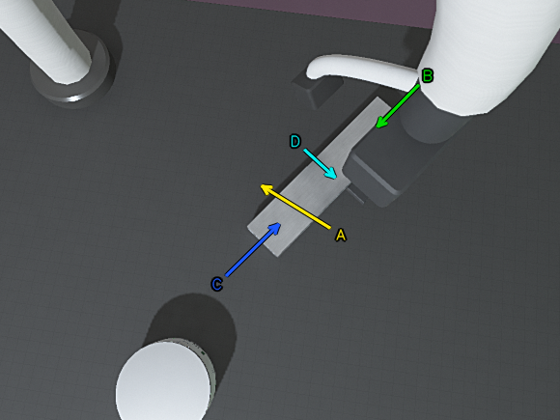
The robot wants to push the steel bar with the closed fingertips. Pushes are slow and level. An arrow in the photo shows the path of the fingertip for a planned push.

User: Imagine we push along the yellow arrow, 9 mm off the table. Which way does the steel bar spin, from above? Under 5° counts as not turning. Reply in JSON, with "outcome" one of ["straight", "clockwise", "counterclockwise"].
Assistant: {"outcome": "clockwise"}
